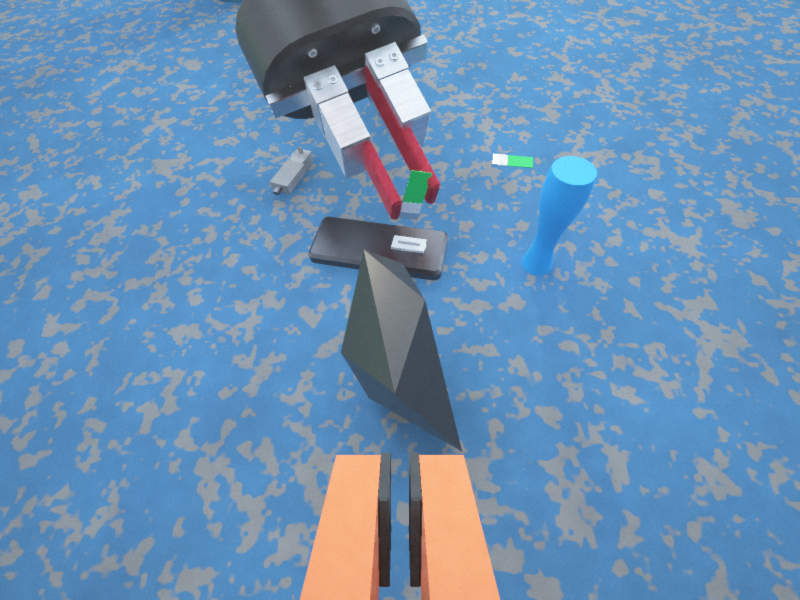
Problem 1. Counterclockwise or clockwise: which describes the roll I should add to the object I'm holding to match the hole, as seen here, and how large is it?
Clockwise, 23°.
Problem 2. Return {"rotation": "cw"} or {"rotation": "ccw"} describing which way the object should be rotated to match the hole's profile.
{"rotation": "cw"}
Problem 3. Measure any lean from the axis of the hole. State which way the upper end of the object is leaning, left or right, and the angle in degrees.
Right, 16 degrees
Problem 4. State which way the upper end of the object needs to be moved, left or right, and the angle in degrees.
Left, 16 degrees
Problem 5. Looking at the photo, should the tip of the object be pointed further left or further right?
It should be pointed further right.
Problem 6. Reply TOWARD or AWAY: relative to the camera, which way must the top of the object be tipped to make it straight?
TOWARD
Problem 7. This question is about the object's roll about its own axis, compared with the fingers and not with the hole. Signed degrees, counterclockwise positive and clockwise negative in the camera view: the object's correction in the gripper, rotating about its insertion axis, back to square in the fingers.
12°
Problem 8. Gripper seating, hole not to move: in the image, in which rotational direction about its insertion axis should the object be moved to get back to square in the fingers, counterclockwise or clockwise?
Counterclockwise
